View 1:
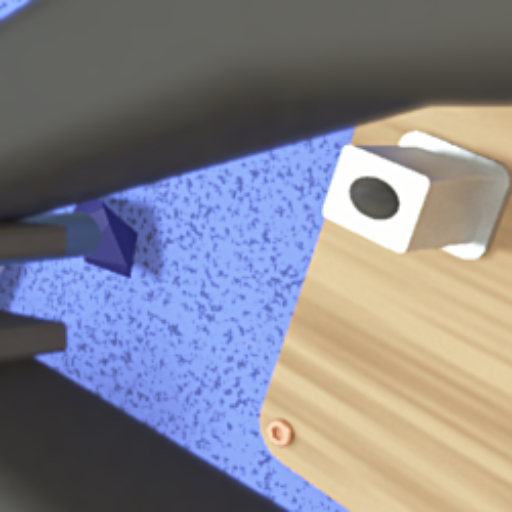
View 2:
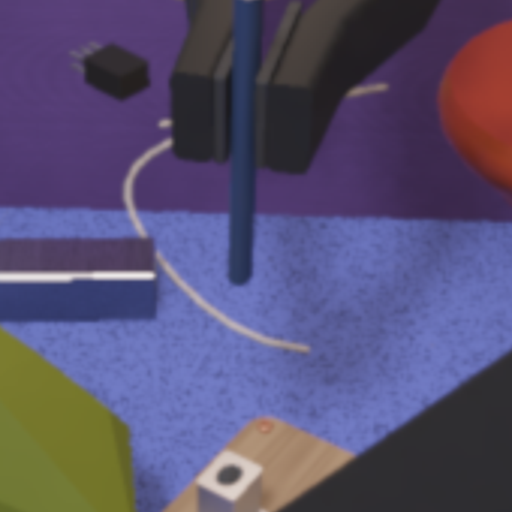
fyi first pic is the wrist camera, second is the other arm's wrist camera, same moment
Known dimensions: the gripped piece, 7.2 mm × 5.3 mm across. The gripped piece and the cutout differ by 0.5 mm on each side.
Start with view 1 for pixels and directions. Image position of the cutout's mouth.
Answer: [373, 198]
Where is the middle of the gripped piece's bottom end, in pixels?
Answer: [78, 234]
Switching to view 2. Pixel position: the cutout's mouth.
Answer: [229, 474]
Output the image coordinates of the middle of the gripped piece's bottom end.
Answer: [240, 275]
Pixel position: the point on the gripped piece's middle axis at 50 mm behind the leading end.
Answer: [247, 53]
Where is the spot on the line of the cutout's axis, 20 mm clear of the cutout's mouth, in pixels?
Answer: [229, 417]
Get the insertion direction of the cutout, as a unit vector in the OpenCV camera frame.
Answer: [0.01, 0.65, 0.76]
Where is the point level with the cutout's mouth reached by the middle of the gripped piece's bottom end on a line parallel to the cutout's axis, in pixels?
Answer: [238, 474]
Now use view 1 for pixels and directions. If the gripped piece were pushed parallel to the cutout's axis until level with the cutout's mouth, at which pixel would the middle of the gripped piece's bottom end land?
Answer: [378, 213]
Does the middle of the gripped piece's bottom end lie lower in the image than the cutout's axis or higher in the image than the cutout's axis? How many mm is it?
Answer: Lower, 2 mm
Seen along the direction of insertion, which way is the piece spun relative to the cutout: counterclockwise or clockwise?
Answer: It's spun counterclockwise.
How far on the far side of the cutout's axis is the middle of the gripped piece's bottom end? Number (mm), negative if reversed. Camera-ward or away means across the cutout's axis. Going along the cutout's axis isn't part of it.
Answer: 0
